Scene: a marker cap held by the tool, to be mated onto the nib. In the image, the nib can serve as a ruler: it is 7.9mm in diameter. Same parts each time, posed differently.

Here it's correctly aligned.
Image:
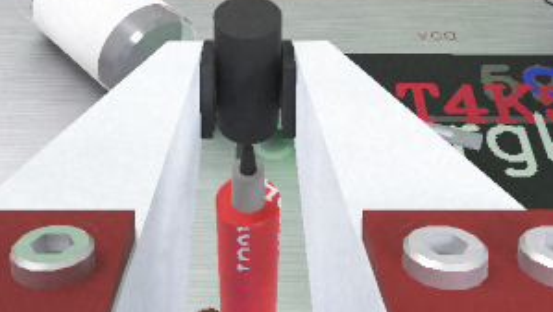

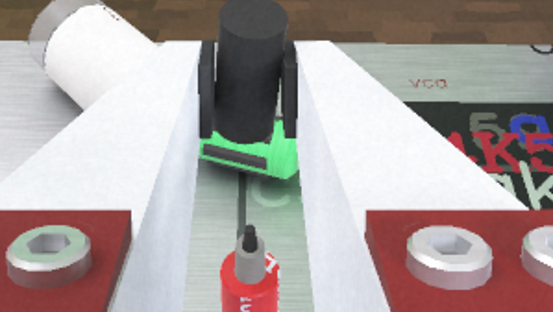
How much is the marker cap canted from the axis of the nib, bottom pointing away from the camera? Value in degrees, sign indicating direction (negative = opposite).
0
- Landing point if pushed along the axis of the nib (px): (244, 227)
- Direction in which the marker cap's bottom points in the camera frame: [-0.06, 0.76, 0.64]

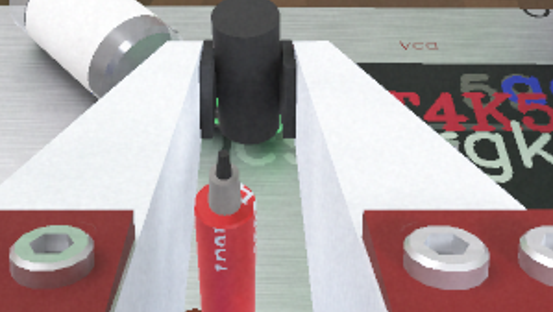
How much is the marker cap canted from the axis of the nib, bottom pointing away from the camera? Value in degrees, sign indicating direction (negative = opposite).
0
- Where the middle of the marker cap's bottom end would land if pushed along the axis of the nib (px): (249, 174)
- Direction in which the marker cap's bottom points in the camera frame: [0.04, 0.77, 0.63]

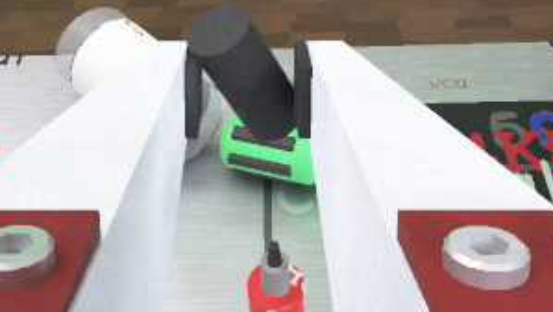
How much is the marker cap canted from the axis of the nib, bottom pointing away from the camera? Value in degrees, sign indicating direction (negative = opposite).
5
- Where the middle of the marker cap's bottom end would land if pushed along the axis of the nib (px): (280, 245)
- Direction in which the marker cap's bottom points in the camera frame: [0.41, 0.64, 0.65]

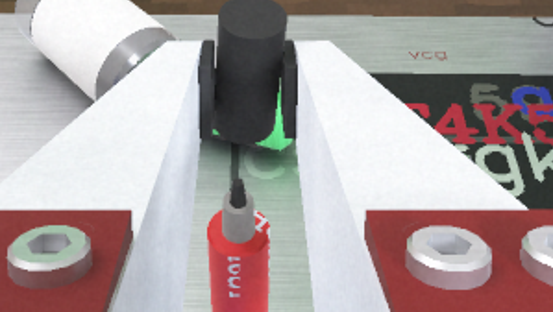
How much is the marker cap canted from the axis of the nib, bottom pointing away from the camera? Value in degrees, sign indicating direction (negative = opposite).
0
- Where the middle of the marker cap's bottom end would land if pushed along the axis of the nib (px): (244, 181)
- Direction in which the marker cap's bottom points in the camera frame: [-0.05, 0.76, 0.64]

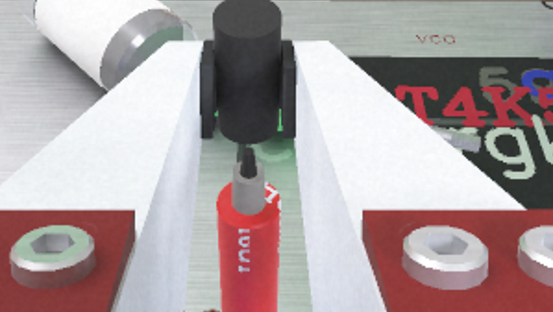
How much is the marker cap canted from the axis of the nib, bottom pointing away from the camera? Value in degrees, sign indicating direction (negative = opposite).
0
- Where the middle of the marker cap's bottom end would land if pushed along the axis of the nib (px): (248, 156)
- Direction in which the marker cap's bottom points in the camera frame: [0.02, 0.77, 0.64]

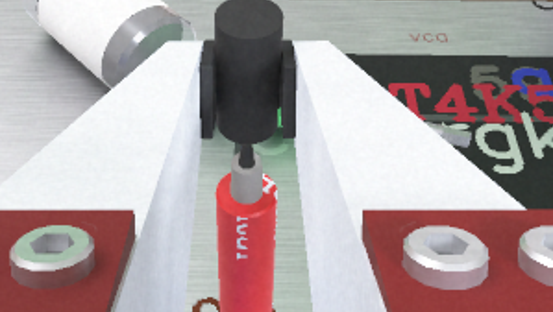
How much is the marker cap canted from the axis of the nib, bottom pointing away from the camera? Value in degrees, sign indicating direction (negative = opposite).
0
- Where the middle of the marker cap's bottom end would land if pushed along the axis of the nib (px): (246, 171)
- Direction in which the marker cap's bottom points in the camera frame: [0.00, 0.77, 0.64]

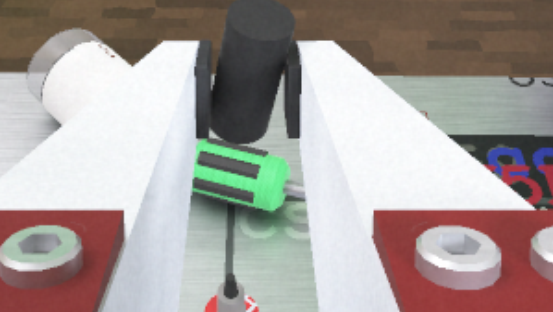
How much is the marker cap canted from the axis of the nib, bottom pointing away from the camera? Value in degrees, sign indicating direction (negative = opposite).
1
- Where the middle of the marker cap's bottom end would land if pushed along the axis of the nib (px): (239, 280)
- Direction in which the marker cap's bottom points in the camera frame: [-0.16, 0.75, 0.64]
